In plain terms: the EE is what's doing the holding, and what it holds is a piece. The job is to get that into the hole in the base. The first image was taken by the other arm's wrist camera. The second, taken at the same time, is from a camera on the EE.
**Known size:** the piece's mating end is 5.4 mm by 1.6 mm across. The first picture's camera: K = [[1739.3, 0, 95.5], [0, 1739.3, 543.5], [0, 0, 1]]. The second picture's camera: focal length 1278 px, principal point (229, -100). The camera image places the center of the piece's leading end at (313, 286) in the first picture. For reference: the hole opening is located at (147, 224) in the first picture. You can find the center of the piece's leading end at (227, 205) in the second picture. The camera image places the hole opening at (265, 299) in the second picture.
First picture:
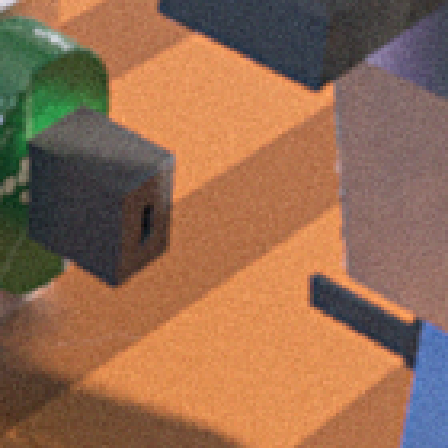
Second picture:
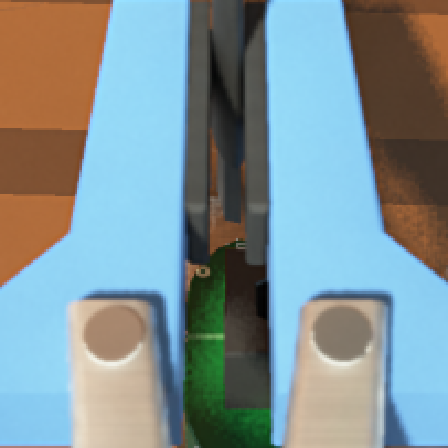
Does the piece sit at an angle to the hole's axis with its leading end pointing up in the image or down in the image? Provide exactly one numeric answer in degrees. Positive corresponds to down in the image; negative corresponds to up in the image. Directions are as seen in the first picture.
0.0
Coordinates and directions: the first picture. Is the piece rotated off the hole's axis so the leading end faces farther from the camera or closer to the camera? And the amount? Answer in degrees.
0.0°
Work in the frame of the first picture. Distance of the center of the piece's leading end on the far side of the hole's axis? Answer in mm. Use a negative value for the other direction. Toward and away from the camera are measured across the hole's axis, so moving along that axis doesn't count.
3
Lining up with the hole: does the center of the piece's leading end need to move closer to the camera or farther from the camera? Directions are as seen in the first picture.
Closer
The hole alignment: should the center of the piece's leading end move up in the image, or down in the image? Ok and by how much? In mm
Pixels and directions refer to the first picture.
Down, 3 mm
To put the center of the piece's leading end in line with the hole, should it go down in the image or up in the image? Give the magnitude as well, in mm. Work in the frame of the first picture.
Down, 3 mm
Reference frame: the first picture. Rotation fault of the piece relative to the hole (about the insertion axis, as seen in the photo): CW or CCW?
CCW
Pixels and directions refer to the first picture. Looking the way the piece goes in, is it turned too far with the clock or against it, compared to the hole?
Against it
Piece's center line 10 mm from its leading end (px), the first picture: (384, 326)
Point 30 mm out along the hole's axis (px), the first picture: (352, 342)
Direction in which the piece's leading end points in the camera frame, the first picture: [-0.75, -0.51, 0.41]
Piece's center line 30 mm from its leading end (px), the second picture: (227, 32)
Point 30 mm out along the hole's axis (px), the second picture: (270, 159)
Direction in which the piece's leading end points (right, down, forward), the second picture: [0.00, 0.72, 0.70]
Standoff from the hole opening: 21 mm
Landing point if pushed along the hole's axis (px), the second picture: (228, 299)
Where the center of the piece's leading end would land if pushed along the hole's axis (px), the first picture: (172, 206)
